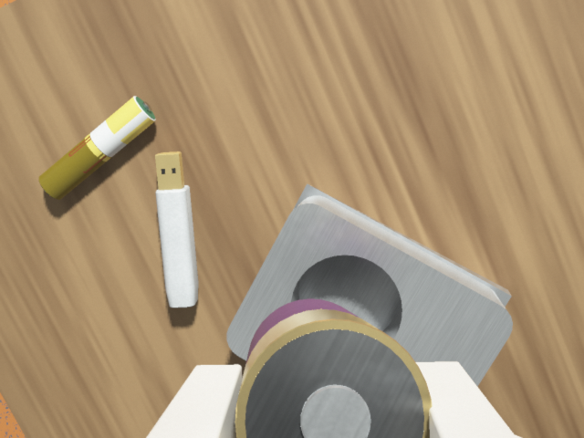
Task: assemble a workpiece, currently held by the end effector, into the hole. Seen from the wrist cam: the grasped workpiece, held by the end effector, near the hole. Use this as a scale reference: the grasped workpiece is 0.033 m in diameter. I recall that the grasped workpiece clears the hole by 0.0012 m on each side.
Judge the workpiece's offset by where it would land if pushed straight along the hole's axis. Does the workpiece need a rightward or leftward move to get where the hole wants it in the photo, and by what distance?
Rightward, 6 mm
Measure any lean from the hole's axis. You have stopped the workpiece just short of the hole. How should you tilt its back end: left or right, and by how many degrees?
Left, 7°
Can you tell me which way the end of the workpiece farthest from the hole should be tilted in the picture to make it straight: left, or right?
Left
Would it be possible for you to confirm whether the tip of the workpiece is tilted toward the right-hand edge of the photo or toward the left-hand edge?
It is tilted toward the left-hand edge.
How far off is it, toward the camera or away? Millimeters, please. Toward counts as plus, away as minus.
-4 mm
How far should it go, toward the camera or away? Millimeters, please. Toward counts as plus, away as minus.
+4 mm
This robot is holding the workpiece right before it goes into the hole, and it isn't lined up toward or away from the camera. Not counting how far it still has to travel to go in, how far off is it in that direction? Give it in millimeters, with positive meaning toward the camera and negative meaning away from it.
-4 mm
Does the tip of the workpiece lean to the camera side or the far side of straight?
It leans to the far side, by 14°.
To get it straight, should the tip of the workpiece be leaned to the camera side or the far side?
Lean it 14° to the camera side.
